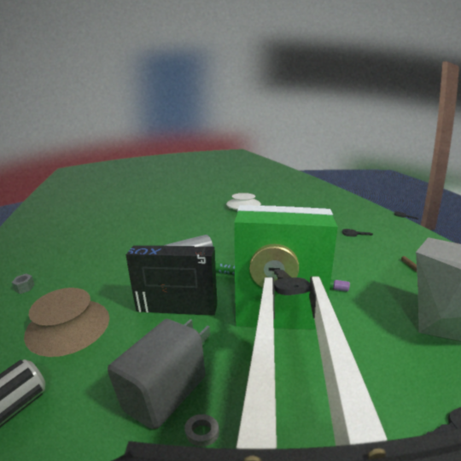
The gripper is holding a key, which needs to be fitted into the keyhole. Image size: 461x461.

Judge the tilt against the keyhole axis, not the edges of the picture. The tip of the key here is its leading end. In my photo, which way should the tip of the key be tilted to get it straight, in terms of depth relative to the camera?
Toward the camera

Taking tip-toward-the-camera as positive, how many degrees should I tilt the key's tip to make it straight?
12 degrees

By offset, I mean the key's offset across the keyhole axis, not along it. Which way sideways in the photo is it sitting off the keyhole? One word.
right

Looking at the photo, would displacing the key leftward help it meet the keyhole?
Yes

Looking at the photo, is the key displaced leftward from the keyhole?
No

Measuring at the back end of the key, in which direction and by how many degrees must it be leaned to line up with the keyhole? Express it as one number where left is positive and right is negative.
+16°

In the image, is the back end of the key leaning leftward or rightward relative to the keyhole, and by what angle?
Rightward, 16°

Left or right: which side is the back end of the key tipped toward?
Right
